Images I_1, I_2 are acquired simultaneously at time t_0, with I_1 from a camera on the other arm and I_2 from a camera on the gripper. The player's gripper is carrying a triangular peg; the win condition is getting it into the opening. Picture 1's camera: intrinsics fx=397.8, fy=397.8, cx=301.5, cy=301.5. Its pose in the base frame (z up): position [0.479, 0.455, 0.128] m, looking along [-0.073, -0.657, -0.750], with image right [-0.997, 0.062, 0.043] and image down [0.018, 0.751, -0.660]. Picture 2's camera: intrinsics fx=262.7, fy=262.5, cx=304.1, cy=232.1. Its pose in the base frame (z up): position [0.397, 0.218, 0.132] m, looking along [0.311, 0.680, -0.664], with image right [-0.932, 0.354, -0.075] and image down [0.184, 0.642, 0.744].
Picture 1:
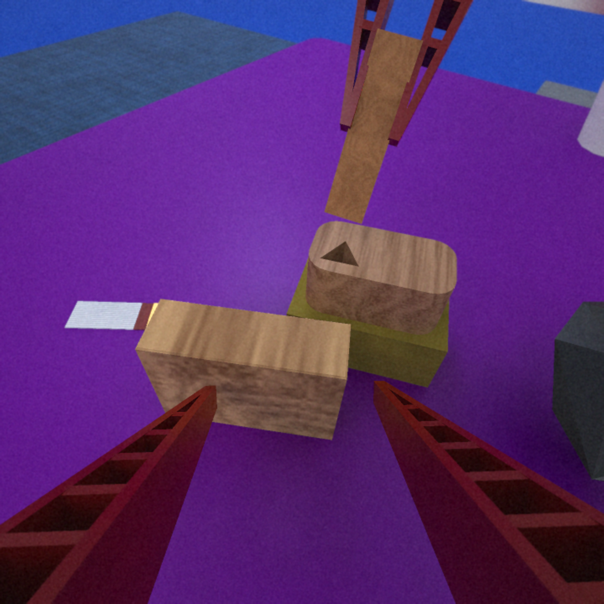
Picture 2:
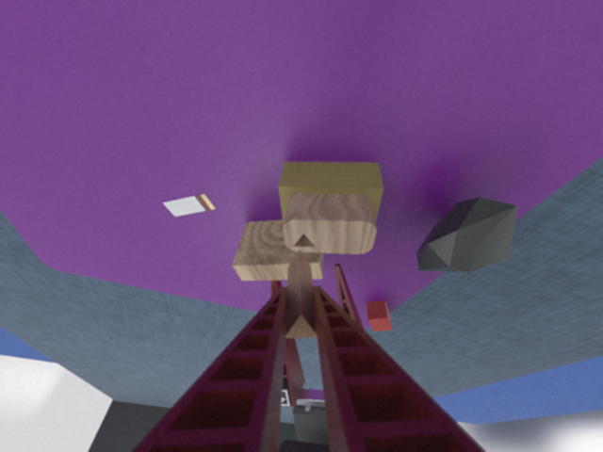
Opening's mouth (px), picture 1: x=341, y=254
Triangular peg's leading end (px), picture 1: x=344, y=216
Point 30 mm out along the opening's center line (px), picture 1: x=351, y=188
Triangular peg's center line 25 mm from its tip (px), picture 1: x=366, y=145
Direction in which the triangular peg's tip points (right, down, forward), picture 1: [-0.26, 0.87, 0.42]
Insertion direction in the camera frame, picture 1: [-0.04, 0.66, 0.75]
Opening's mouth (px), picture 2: x=304, y=242
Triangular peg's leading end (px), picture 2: x=299, y=261
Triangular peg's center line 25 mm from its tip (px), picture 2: x=300, y=285
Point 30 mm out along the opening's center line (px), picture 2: x=300, y=282
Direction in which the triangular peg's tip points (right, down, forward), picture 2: [-0.03, -0.39, 0.92]
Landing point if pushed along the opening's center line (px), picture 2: x=301, y=240
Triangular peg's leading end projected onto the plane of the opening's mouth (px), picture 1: x=339, y=250
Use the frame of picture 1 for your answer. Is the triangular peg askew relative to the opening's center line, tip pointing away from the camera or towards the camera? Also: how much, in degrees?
24° towards
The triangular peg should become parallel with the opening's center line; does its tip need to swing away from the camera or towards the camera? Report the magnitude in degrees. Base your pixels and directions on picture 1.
24° away
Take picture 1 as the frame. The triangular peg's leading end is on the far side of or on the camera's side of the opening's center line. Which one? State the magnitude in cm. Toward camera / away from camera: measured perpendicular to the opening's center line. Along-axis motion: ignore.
0.24 cm to the far side
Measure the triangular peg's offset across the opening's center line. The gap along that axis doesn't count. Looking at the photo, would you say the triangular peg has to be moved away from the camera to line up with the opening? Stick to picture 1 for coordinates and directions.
No
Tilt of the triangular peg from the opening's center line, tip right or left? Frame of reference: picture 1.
Left
